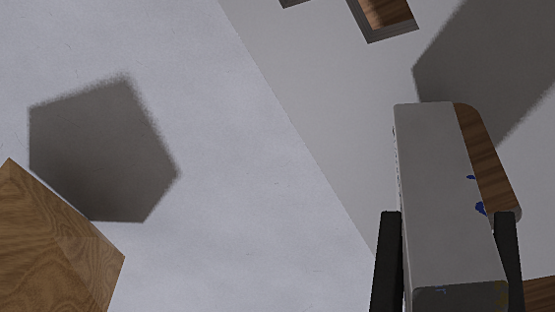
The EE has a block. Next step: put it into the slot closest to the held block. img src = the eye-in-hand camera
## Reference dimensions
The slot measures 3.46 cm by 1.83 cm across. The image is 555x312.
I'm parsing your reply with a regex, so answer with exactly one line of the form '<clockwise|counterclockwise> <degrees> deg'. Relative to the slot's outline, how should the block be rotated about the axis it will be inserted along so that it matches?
counterclockwise 21 deg
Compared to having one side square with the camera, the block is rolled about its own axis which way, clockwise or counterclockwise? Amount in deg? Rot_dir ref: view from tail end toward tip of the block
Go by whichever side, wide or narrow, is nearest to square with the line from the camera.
Clockwise, 8°
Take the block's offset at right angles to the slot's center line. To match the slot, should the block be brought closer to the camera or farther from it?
Farther
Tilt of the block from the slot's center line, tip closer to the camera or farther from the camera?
Farther
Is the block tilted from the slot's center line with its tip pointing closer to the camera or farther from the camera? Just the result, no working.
Farther
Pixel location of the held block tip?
[424, 168]
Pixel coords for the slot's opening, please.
[459, 173]
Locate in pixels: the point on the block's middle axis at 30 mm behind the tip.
[441, 265]
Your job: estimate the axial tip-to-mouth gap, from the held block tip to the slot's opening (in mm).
7.6 mm
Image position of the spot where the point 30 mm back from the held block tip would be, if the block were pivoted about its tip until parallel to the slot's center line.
[401, 300]
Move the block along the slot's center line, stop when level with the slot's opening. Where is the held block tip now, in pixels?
[428, 142]
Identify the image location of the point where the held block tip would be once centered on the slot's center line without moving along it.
[456, 200]
